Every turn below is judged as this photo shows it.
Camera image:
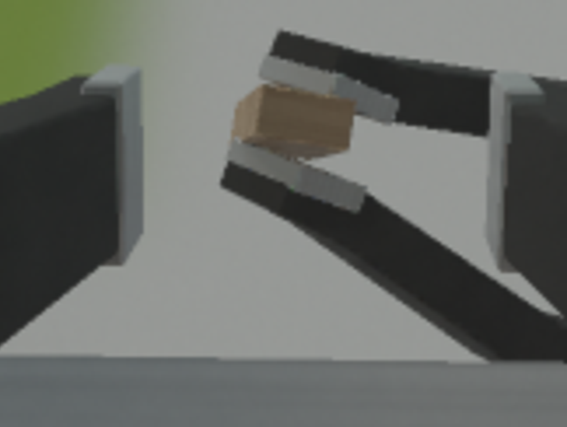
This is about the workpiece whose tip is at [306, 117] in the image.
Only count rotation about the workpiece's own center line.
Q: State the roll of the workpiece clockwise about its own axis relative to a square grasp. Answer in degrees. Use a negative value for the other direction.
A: -11
